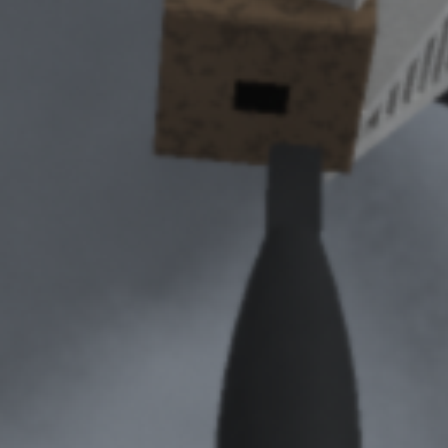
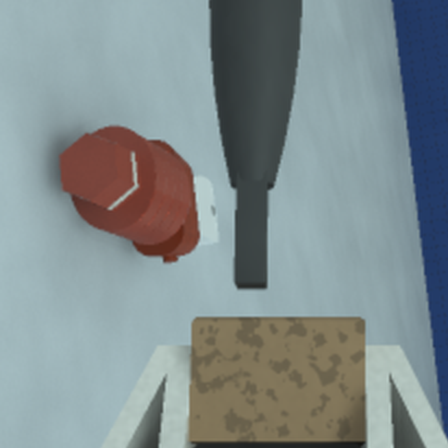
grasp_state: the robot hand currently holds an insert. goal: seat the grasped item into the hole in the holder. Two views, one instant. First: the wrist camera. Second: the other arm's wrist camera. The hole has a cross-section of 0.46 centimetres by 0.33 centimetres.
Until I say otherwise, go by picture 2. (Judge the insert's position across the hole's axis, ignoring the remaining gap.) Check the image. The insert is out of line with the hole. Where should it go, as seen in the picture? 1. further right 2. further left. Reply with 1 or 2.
1
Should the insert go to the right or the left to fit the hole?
It should go to the right.
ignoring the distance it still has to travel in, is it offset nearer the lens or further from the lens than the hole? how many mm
nearer the lens, 3 mm
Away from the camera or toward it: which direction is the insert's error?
Toward the camera.
